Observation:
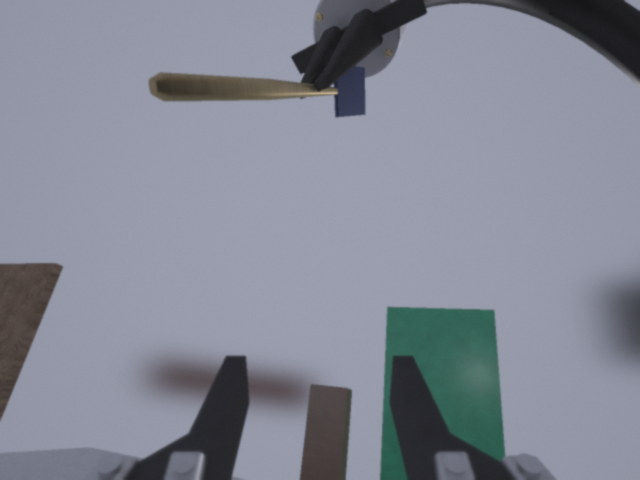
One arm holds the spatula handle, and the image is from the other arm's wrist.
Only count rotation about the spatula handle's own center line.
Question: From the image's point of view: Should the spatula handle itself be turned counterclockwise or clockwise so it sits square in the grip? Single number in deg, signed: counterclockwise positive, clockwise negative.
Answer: +15
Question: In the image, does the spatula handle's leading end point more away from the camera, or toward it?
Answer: Toward
